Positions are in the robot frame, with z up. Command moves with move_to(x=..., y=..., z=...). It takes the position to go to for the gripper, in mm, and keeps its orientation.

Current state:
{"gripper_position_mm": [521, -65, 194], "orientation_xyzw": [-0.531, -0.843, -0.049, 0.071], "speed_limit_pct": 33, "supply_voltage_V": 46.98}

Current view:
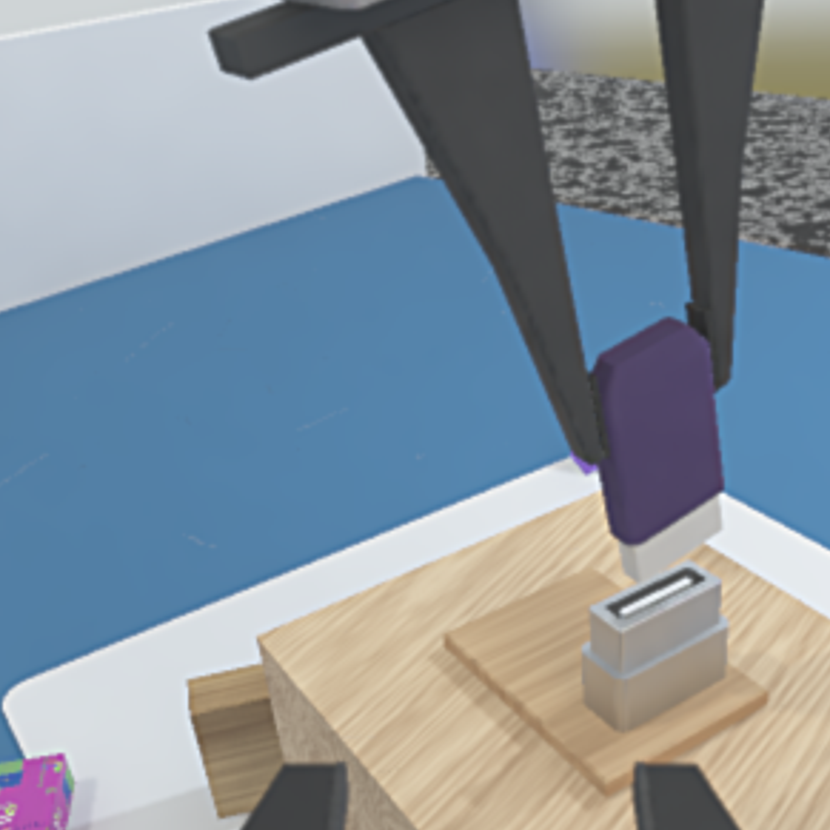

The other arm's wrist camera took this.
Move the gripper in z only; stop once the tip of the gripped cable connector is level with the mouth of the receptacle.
move_to(x=521, y=-65, z=182)
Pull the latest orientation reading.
[-0.531, -0.843, -0.049, 0.071]
